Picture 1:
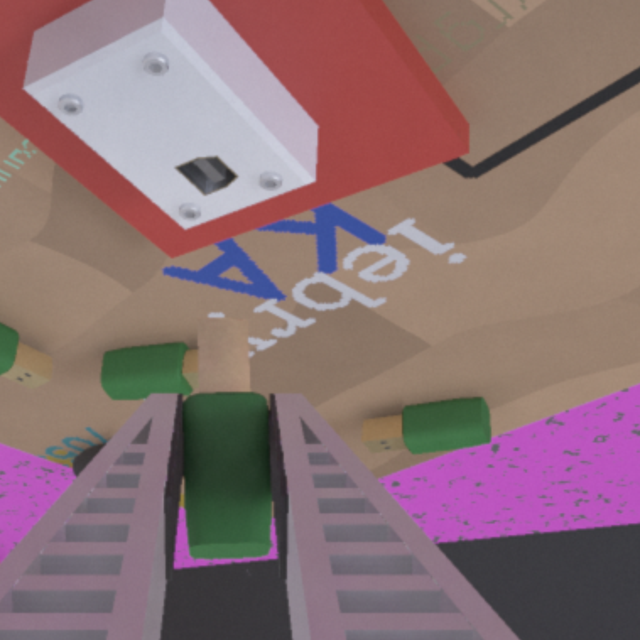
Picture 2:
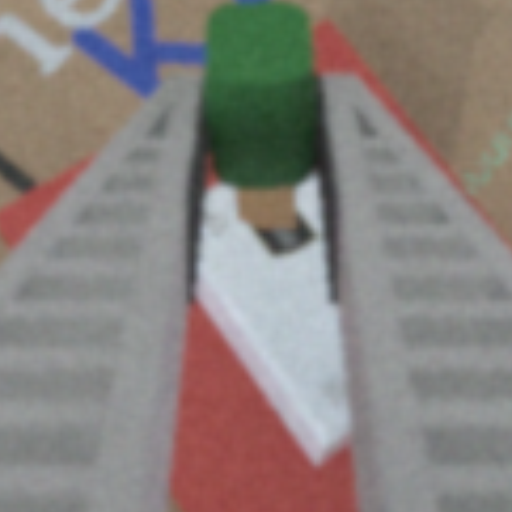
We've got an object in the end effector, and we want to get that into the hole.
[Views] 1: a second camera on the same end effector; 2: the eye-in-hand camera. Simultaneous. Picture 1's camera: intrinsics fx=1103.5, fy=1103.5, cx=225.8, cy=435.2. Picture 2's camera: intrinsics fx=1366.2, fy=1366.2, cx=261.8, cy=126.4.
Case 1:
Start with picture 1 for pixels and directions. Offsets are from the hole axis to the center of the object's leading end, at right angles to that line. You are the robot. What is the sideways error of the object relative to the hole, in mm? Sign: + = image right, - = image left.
+4.4 mm
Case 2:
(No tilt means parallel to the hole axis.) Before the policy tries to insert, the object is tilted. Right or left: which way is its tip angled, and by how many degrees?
Left, 6 degrees
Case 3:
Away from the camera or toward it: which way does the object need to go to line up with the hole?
away
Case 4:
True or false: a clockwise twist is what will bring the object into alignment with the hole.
False
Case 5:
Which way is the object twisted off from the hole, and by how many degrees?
Clockwise, 35°
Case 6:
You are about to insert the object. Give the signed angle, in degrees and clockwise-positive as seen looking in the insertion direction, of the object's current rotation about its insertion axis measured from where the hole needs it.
+35°
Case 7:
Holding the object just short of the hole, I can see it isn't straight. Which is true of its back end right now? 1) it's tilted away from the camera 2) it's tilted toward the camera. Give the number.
1
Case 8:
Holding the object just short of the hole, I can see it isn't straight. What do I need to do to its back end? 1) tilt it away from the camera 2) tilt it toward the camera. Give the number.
2
